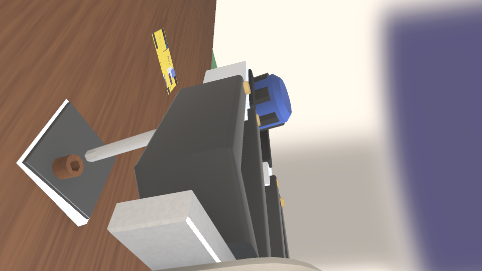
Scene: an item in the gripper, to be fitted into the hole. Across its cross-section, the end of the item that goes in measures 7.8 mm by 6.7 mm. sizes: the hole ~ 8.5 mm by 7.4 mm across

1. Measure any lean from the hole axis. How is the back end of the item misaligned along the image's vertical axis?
Tilted up

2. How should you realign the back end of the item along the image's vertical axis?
Tilt it down

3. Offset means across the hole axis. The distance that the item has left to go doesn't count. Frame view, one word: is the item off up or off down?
up

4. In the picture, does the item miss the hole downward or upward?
It misses upward in the picture.

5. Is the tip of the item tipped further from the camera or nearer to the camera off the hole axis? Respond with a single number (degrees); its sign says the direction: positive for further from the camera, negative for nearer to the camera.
9

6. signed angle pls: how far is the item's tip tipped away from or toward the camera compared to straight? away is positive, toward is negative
+9°

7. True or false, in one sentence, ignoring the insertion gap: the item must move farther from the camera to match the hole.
False, it must not move farther from the camera.

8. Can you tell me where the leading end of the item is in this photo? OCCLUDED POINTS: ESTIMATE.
(89, 156)

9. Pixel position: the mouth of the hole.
(75, 165)

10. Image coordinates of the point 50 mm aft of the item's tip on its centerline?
(152, 137)

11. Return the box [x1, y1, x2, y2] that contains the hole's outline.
[70, 159, 79, 171]

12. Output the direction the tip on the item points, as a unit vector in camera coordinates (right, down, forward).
[-0.91, 0.25, 0.33]

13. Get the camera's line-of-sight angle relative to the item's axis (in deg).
43°

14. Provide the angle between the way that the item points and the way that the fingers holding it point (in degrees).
85°

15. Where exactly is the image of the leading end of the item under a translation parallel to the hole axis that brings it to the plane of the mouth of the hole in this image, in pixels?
(75, 159)

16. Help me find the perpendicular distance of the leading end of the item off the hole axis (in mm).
4 mm
